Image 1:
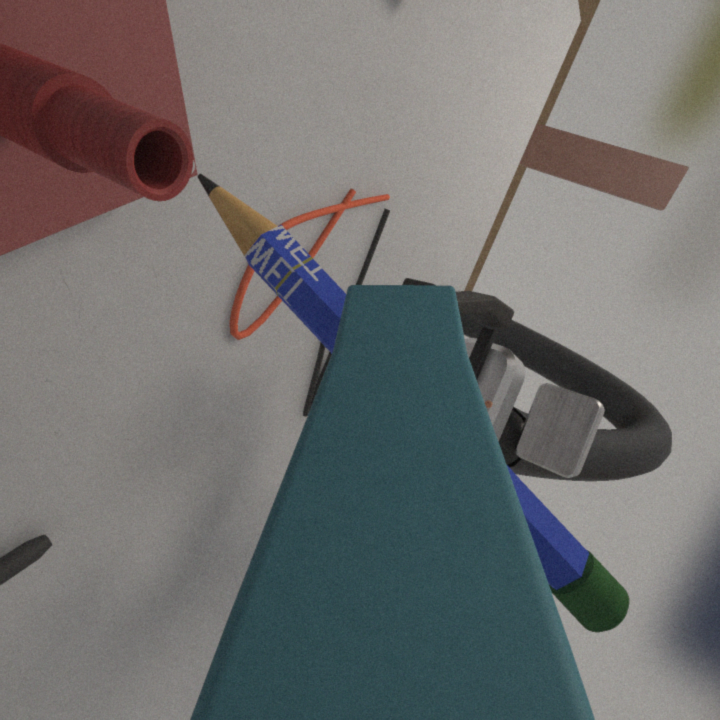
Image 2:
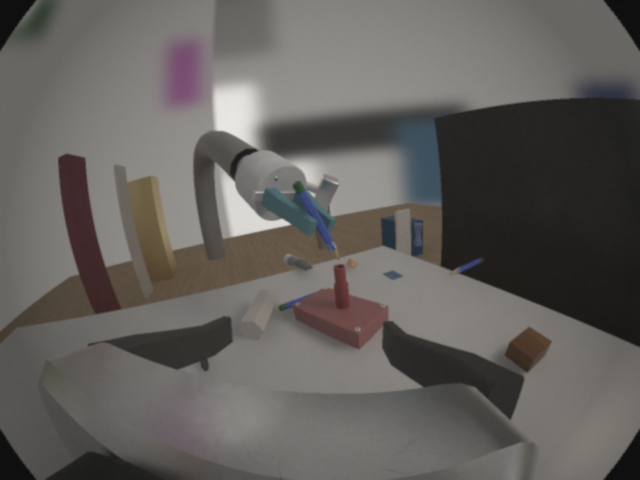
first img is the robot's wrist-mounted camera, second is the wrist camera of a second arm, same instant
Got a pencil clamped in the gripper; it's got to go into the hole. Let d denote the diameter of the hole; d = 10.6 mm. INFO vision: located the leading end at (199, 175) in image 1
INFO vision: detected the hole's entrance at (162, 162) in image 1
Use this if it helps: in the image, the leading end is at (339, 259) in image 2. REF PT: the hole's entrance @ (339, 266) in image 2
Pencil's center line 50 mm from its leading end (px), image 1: (385, 373)
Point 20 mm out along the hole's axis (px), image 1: (240, 197)
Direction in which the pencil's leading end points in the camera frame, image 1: [-0.68, -0.73, 0.02]
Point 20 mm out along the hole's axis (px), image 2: (337, 250)
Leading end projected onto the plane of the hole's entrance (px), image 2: (339, 266)
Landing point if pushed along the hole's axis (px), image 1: (167, 161)
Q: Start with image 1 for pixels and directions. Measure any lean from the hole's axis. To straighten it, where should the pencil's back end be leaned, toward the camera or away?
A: It should be leaned toward the camera.
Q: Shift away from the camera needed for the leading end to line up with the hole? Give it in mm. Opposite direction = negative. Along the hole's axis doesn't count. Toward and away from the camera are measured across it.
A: -1.1
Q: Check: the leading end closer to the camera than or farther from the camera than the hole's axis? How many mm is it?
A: Farther, 1.1 mm
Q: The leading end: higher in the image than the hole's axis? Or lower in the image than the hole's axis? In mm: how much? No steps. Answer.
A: Higher, 0.5 mm
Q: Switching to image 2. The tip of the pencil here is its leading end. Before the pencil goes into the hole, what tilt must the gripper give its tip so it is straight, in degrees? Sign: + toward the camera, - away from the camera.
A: +17°
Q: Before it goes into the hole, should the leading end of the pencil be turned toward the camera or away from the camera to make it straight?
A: toward
